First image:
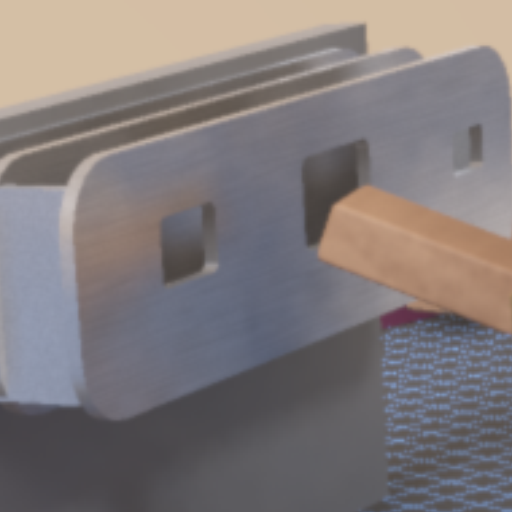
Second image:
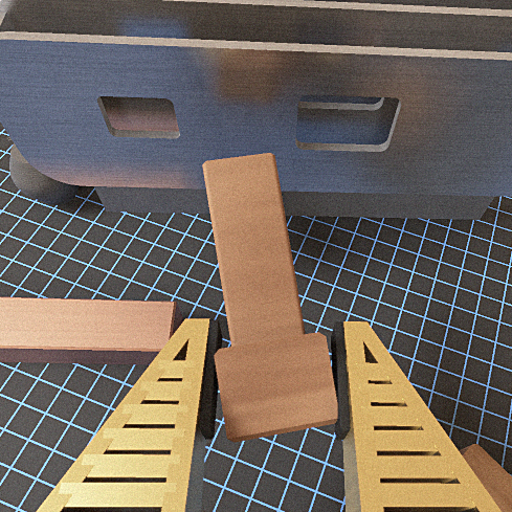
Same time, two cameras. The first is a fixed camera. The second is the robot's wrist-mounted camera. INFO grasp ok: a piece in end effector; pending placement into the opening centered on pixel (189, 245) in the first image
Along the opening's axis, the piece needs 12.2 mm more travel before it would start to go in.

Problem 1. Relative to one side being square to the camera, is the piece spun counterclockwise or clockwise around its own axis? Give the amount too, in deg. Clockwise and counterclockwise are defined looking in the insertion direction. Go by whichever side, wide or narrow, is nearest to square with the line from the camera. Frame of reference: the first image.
counterclockwise, 18.0°
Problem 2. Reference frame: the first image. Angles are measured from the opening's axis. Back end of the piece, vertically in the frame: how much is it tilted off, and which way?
19.7°, down
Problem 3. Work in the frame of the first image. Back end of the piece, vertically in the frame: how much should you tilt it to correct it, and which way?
19.7°, up
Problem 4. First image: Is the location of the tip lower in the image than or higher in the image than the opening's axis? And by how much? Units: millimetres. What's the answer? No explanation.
higher, 4 mm
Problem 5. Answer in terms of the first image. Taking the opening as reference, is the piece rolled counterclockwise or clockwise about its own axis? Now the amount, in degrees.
counterclockwise, 0.5°
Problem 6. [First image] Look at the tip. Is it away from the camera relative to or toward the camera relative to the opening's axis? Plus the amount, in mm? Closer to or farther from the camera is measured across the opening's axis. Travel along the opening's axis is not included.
away, 21 mm
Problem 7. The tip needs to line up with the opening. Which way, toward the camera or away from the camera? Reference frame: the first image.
toward
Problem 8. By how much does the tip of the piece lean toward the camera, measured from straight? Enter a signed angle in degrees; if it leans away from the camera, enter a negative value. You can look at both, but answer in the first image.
14.7°
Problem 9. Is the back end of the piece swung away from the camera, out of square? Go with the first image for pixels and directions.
Yes
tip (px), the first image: (339, 220)
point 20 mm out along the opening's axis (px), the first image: (315, 248)
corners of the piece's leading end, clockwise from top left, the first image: (333, 205), (361, 187), (345, 235), (317, 254)
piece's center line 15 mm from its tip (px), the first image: (436, 258)
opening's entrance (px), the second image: (140, 118)
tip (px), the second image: (239, 164)
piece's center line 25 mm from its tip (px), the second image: (259, 287)
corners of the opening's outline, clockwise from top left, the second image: (94, 95), (172, 98), (180, 138), (111, 136)
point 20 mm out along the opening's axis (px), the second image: (125, 192)
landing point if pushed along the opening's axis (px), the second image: (241, 121)
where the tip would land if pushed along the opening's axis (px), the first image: (264, 219)
